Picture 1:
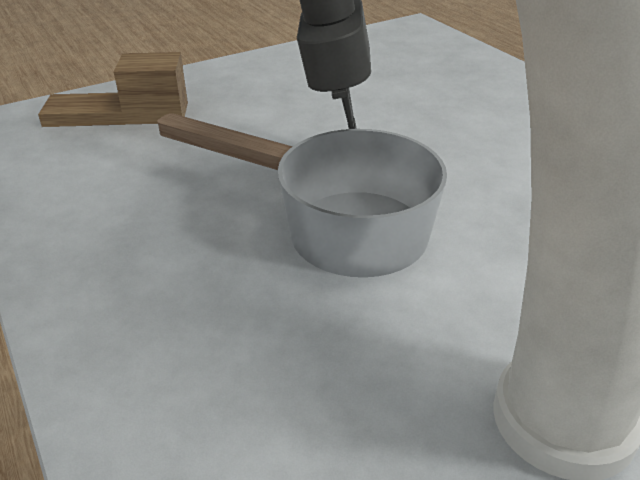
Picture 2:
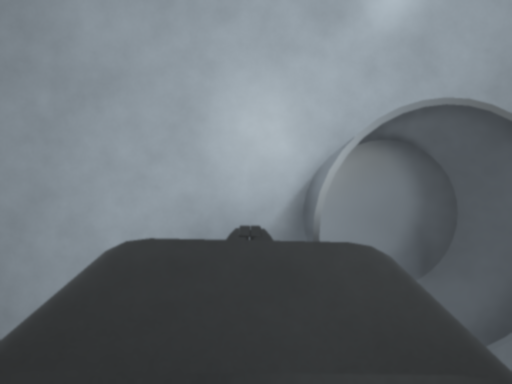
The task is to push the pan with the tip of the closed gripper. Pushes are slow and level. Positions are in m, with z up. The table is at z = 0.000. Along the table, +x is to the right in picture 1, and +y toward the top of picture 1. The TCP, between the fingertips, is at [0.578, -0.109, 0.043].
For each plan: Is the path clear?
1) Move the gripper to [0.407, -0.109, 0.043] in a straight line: No.
